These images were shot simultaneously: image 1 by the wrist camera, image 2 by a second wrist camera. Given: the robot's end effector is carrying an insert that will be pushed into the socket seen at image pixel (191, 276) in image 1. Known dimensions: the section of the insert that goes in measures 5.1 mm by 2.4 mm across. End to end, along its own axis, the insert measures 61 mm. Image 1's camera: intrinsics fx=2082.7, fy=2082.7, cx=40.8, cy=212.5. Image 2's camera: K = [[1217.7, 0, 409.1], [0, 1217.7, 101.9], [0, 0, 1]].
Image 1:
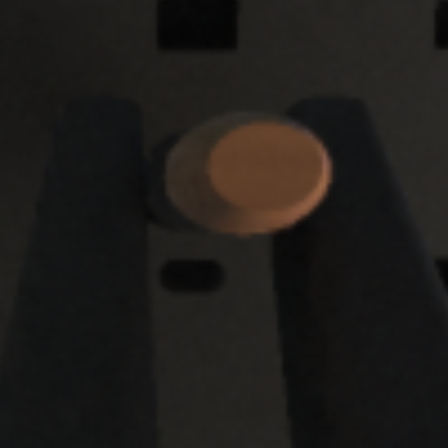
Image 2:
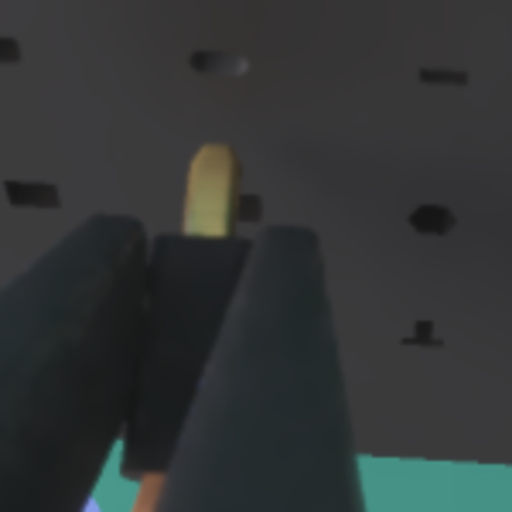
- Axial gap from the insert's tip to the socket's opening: 3 mm

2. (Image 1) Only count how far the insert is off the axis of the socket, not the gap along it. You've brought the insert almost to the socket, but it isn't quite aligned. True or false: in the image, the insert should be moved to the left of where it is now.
True

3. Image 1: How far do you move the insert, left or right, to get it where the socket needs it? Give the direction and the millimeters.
2 mm left
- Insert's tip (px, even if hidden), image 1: [196, 189]
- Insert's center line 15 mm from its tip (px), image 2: [201, 292]
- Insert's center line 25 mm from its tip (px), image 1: [217, 182]
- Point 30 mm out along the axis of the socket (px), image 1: [221, 420]
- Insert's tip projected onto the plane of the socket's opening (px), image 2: [224, 124]

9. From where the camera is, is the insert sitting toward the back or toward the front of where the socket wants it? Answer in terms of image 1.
front
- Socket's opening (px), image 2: [217, 63]

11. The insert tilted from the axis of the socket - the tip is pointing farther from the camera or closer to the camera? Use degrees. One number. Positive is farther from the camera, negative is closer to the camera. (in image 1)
18

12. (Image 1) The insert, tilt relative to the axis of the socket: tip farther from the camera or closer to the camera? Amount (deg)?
18° farther
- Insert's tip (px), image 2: [219, 147]
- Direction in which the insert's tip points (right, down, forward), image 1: [0.02, 0.01, 1.00]
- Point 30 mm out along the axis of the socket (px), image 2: [156, 321]
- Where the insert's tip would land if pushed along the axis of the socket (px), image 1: [193, 178]

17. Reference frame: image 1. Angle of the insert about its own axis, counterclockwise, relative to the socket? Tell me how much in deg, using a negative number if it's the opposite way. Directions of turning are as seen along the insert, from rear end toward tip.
0

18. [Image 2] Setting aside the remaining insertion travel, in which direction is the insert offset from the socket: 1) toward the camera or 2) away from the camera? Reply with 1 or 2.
2

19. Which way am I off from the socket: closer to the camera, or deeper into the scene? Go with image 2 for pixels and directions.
Deeper into the scene.

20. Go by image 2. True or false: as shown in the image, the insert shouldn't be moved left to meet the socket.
False
